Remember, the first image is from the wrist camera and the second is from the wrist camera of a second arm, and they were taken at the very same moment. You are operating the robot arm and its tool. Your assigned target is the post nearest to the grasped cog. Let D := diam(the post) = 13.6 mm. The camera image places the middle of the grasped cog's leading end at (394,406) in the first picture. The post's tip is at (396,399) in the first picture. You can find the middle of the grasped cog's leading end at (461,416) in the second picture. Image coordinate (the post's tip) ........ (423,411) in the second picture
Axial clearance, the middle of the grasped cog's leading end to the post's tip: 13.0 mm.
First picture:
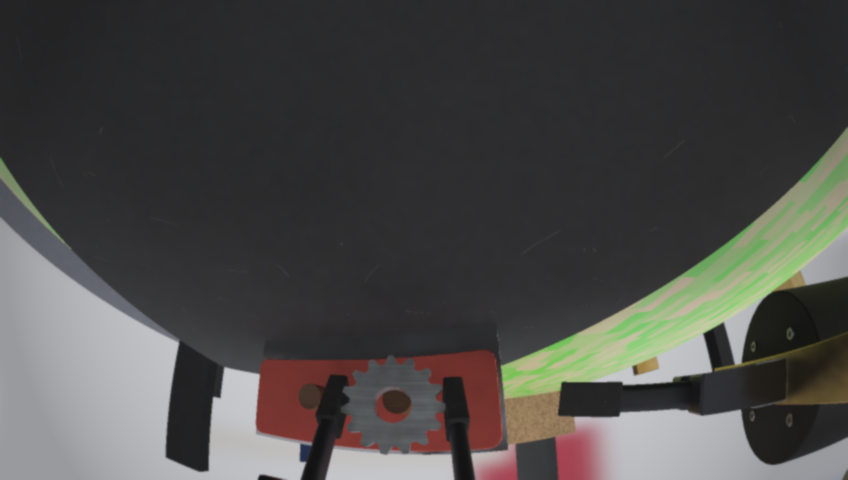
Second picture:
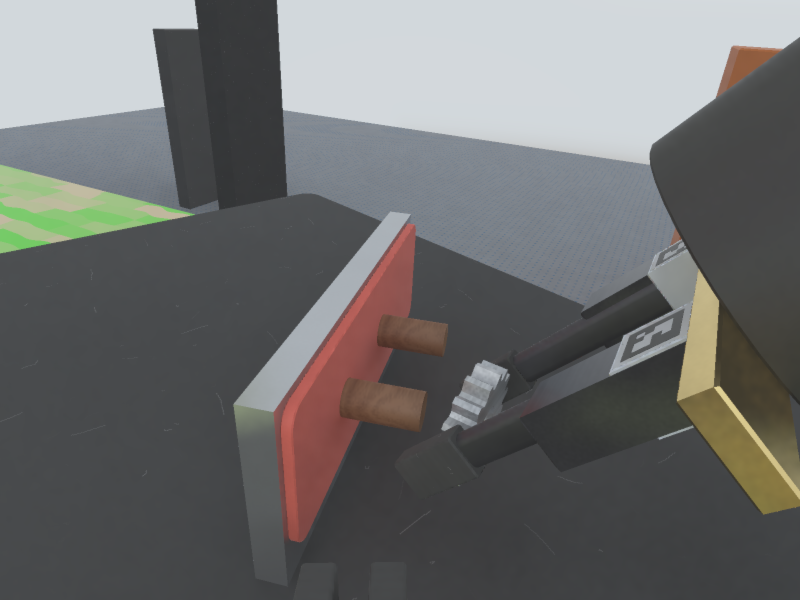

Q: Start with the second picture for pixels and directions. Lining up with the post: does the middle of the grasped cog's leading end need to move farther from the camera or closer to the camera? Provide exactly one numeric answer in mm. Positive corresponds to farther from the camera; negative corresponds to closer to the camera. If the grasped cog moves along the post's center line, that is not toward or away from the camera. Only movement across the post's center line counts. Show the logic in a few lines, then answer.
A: The second picture: leading end at (461,416), post at (423,411)
The first picture: leading end at (394,406), post at (396,399)
Let g be the gap along the axis, d the offset away from the second picture's camera, and s the offset downward in the second picture
s ≈ -0.8 mm
In the second picture it looks 12.3 mm out along the axis: 0.99 g + 0.11 d = 12.3
In the first picture it looks 0.4 mm out along the axis: 0.35 g + 0.82 d - 0.46 s = 0.4
Solving: g = 13.0 mm, d = -5.5 mm
Answer: +5.5
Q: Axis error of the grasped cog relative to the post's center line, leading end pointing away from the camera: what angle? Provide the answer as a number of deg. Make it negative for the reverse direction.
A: +10
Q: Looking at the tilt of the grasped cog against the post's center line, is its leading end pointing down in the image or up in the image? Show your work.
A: Leading end at (461,416)
10 mm back along its center line: (490,429)
If it were straight, that would be at (492,422)
The difference has a component of 7.8 px down in the image
At about 3.23 px/mm, that's 7.8 / 3.23 = 2.4 mm
Its tail end leans asin(2.4 / 10) = 14° that way, so its leading end points up in the image
Answer: Up
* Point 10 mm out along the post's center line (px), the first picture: (388,397)
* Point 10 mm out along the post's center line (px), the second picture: (452,417)
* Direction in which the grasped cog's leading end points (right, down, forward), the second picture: [-0.87, -0.34, 0.36]
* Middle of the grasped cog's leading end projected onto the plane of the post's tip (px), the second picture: (421,409)
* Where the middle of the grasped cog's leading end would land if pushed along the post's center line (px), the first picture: (404,408)
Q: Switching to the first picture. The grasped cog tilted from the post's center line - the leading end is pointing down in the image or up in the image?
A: Down
